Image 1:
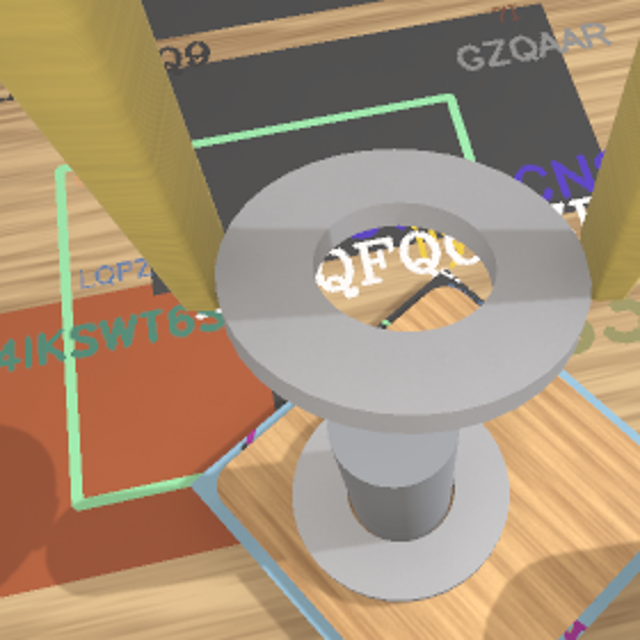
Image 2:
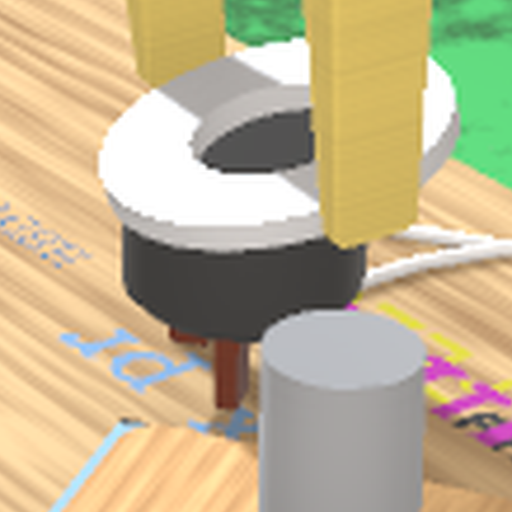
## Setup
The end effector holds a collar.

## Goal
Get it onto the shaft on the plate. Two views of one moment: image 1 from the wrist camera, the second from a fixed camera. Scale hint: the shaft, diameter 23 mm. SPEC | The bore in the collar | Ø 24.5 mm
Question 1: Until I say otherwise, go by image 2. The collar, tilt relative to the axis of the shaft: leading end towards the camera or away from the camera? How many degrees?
away, 3°
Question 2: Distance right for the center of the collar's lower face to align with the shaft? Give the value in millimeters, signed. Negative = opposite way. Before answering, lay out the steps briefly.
Leading end at (282, 154), shaft at (343, 348)
Gap along the axis ≈ 30.6 mm
Pushed straight on, it lands at (278, 352)
Its miss has a component of 65.0 px left
Scale that way ≈ 7.21 px/mm
Offset = 65.0 / 7.21 = 9.0 mm
So: 9.0
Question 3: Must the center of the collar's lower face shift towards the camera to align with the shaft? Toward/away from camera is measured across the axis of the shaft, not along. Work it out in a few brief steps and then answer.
Image 2: leading end at (282, 154), shaft at (343, 348)
Image 1: leading end at (404, 285), shaft at (393, 423)
Let g be the gap along the axis, d the offset away from image 2's camera, and s the offset to the right in image 2
s ≈ -9.0 mm
In image 2 it looks 25.9 mm out along the axis: 0.88 g + 0.48 d = 25.9
In image 1 it looks 3.6 mm across the axis (right is positive): 0.82 d - 0.57 s = 3.6
Solving: g = 30.4 mm, d = -1.9 mm
So: no
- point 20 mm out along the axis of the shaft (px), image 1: (388, 375)
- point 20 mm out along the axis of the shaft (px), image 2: (346, 220)
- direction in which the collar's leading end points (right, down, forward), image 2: [0.26, 0.91, 0.33]
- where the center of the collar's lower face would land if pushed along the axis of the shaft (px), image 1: (408, 376)
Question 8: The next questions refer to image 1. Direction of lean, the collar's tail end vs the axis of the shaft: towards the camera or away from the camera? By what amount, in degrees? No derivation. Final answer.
away, 13°
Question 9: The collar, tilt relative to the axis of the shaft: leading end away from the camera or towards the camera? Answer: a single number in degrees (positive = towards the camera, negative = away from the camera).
13
